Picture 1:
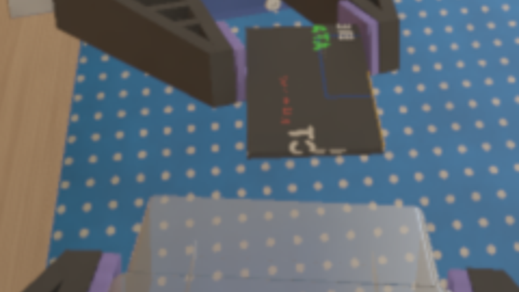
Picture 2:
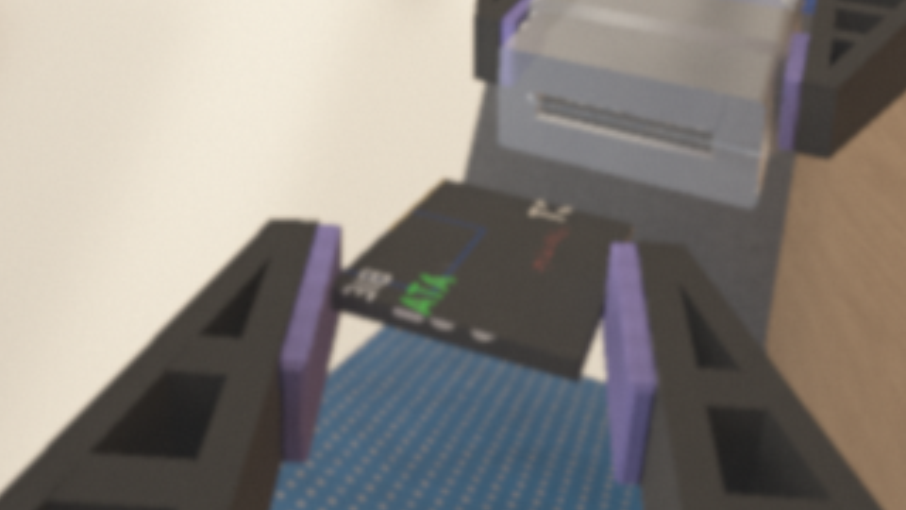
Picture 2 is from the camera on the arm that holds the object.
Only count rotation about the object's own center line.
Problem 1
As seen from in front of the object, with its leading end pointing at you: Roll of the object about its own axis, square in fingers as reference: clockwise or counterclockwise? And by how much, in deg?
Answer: counterclockwise, 4°
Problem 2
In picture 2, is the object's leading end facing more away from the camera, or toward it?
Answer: away
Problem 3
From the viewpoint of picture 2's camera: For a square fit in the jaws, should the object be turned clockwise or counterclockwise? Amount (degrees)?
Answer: counterclockwise, 4°
